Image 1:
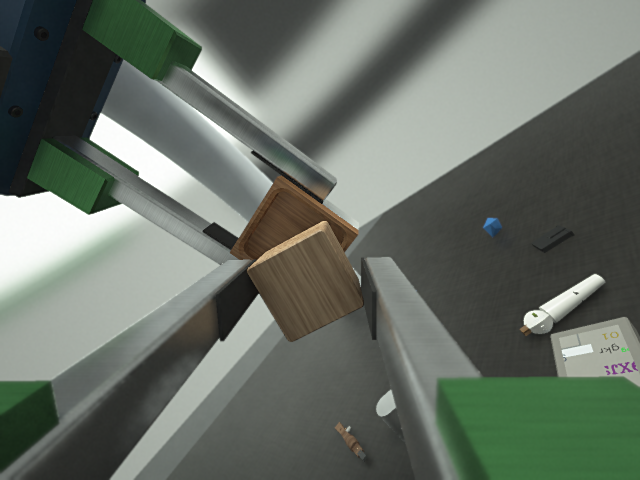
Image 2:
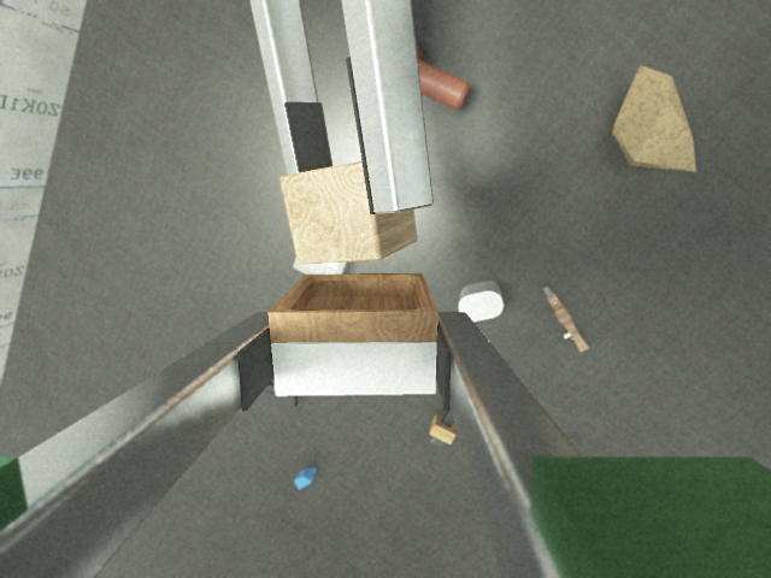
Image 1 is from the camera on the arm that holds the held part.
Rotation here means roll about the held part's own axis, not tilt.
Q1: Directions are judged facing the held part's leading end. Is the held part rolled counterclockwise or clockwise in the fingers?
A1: Clockwise
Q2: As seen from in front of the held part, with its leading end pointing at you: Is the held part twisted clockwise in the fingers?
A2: Yes
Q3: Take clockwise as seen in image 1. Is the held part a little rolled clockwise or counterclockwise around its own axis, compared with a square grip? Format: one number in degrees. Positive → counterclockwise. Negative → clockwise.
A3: 27.1
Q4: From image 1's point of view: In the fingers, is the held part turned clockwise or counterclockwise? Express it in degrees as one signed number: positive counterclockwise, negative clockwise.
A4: 27.1
